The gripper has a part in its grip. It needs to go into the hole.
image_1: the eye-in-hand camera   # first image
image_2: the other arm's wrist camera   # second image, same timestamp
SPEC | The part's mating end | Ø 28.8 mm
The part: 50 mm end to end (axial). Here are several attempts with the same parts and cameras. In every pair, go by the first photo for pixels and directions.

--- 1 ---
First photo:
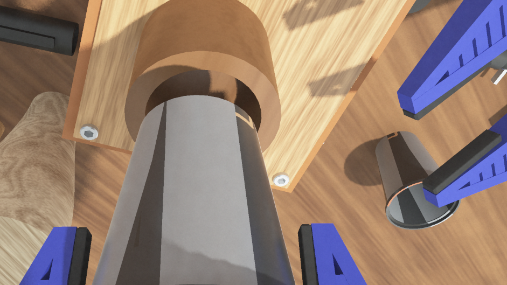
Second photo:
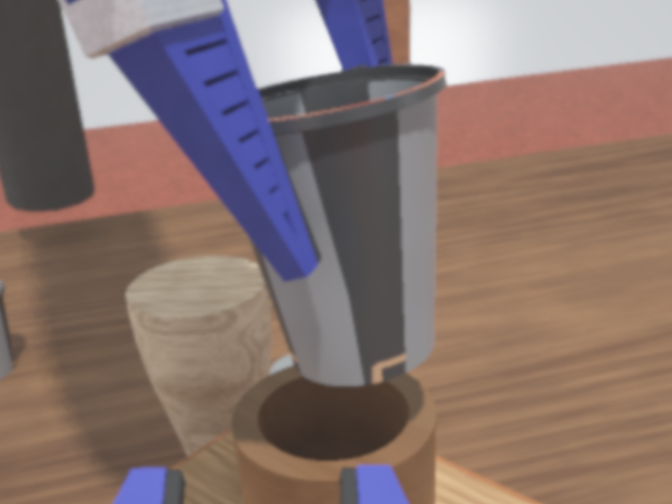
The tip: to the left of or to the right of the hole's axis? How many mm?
Left, 1.2 mm
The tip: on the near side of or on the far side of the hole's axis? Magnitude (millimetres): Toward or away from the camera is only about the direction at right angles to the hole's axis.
Near side, 7.1 mm
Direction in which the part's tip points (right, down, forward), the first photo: [-0.04, -0.72, 0.69]

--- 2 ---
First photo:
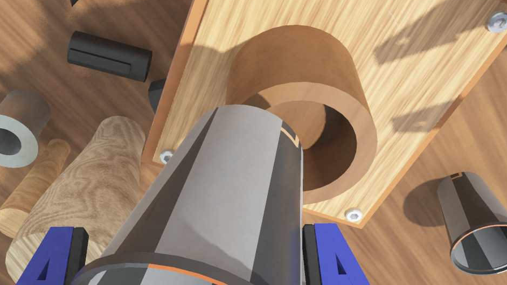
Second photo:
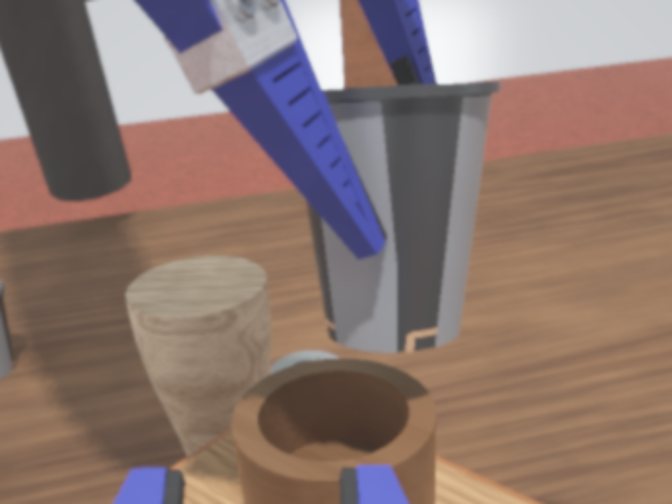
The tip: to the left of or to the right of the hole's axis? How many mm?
Left, 14.0 mm
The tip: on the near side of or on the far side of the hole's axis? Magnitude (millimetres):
Near side, 10.4 mm
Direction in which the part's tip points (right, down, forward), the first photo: [0.22, -0.61, 0.76]
